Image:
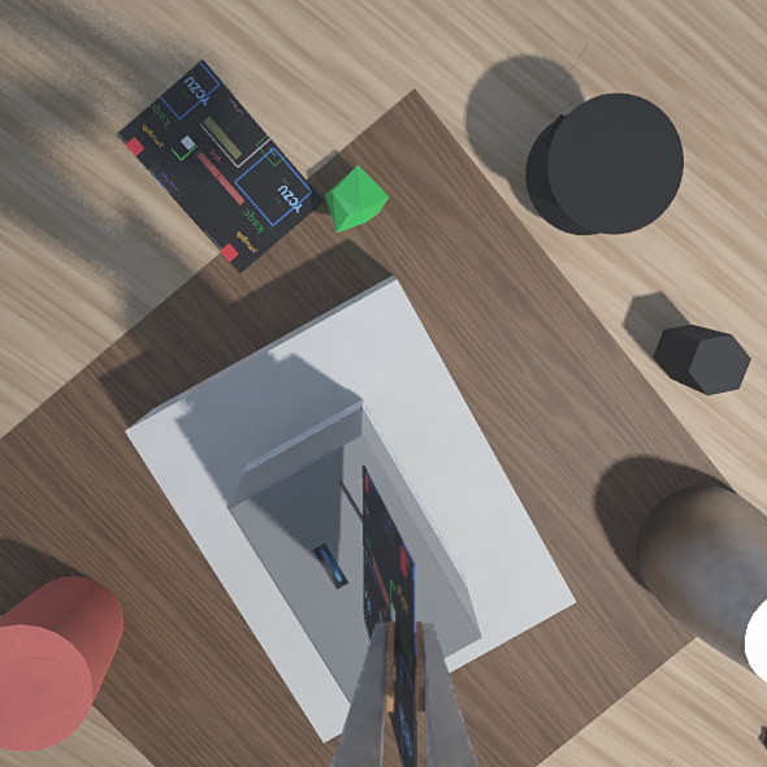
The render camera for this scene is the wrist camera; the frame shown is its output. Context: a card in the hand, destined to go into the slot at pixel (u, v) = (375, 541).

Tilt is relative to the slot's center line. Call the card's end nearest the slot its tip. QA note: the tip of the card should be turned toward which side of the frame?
Right
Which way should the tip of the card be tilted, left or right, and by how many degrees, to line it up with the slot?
Right, 8 degrees
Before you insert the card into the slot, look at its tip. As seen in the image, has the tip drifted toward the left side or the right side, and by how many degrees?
The left side, 8 degrees
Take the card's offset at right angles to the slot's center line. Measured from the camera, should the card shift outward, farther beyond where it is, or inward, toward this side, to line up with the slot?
Outward
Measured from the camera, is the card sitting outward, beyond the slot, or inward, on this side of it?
Inward
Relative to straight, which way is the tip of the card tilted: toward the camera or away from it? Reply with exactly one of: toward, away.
away
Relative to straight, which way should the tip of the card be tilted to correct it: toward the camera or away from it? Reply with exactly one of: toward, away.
toward
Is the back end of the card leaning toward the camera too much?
Yes
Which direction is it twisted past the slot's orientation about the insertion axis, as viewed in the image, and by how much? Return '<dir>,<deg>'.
clockwise,29
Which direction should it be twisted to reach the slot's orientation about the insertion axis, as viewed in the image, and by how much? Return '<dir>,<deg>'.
counterclockwise,29
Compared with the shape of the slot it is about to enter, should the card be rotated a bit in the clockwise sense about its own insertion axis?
No
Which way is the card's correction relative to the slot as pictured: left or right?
Right
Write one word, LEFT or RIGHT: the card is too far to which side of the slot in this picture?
LEFT
